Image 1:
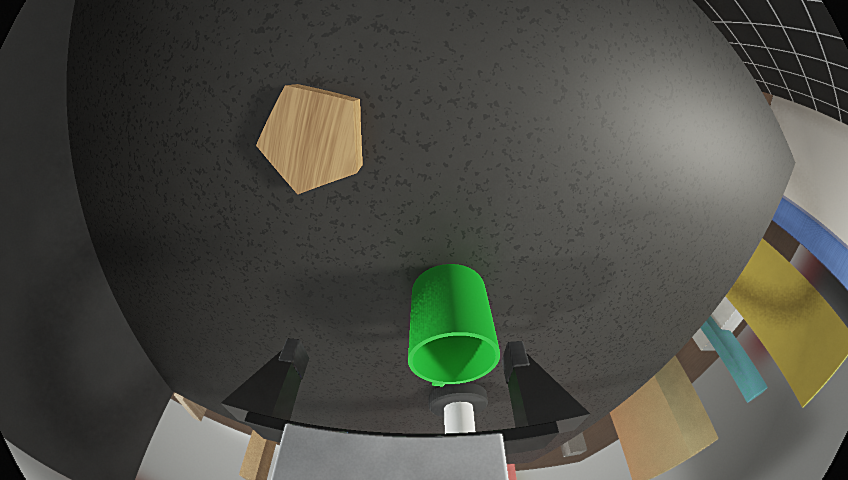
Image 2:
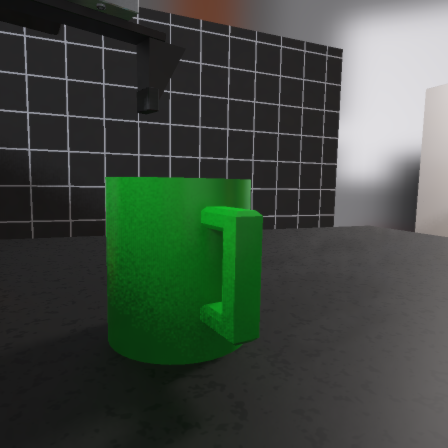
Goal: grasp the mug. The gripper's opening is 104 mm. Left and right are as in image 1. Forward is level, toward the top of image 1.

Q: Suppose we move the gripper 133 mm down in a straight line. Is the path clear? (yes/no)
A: no
